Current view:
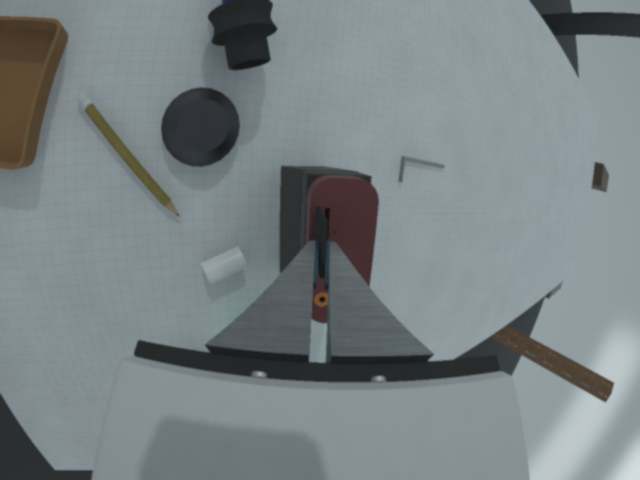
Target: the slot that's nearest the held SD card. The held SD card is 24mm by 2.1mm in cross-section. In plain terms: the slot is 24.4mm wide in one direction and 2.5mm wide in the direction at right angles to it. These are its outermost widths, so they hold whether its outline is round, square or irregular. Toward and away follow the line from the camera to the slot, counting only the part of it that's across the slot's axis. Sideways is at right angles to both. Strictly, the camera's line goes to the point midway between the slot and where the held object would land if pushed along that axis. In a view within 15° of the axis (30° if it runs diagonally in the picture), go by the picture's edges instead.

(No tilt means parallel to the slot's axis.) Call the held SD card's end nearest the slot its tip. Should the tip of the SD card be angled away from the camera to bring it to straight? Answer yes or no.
no
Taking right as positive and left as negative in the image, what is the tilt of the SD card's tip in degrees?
3°
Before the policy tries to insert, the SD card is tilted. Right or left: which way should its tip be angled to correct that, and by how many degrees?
Left, 3 degrees
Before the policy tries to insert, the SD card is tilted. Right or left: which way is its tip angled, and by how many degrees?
Right, 3 degrees
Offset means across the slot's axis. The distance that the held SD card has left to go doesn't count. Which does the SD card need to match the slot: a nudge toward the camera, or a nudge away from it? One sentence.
It needs a nudge away from the camera.
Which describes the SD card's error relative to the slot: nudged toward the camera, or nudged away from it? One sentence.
It's nudged toward the camera.
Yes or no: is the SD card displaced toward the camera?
Yes
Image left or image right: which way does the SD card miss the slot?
Image left
